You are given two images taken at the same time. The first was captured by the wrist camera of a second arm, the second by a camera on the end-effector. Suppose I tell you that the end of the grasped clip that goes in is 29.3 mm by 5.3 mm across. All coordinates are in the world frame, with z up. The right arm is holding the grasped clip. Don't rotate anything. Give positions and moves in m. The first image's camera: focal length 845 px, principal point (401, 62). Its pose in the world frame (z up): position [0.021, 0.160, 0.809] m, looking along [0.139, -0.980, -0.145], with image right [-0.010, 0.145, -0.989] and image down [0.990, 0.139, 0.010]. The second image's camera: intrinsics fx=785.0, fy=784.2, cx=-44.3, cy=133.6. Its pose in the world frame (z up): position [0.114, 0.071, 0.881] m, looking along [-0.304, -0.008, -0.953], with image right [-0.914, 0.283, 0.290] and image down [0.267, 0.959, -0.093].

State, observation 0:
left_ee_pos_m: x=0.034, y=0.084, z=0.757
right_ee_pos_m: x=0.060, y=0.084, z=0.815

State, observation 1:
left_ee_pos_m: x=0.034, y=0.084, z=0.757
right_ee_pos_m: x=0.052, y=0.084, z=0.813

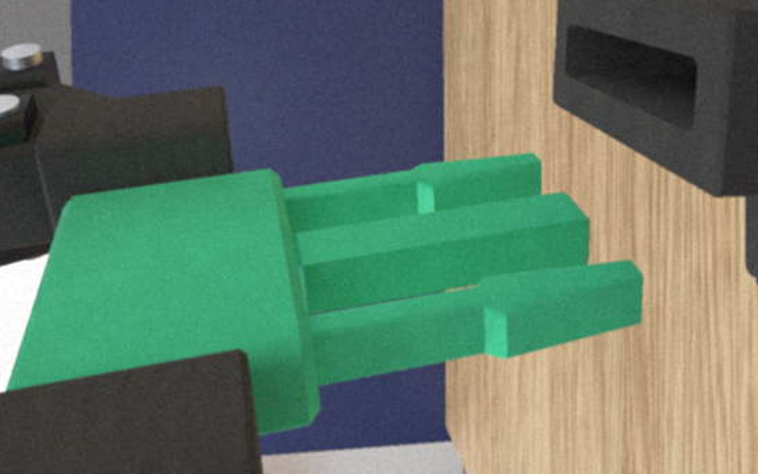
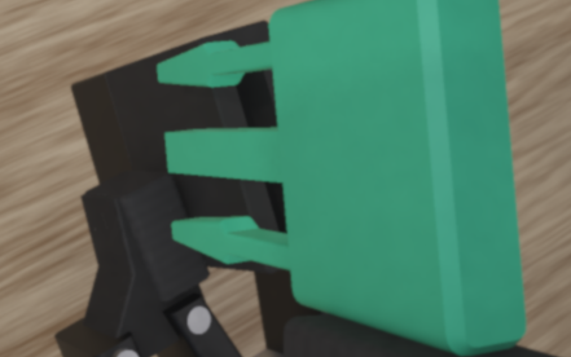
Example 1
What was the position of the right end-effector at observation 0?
x=0.060, y=0.084, z=0.815
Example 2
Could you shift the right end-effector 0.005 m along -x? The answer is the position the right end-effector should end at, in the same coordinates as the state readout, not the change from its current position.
x=0.047, y=0.084, z=0.813
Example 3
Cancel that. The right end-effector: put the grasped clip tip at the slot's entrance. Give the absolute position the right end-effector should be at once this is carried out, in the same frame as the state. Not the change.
x=0.035, y=0.088, z=0.811
